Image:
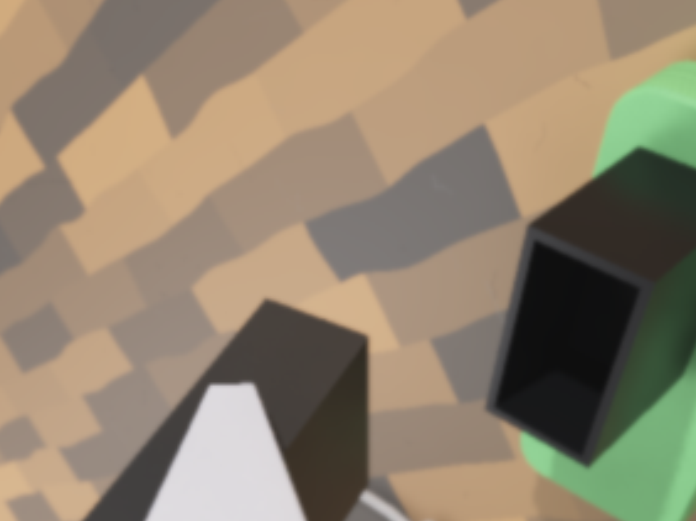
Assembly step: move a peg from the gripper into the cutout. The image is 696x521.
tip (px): (324, 393)
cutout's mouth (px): (559, 354)
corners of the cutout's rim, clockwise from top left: (534, 239), (641, 288), (582, 456), (493, 407)
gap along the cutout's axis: 43 mm
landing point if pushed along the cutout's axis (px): (497, 267)
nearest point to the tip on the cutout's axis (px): (396, 491)
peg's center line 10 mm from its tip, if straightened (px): (276, 428)

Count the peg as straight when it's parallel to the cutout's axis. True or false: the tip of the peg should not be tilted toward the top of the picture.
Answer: True

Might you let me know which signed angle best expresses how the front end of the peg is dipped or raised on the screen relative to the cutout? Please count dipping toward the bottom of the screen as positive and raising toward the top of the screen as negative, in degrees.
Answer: -14°

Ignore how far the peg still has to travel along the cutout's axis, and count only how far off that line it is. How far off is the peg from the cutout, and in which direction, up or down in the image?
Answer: 17 mm up

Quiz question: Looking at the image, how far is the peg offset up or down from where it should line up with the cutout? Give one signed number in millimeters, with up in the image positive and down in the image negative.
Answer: +17 mm
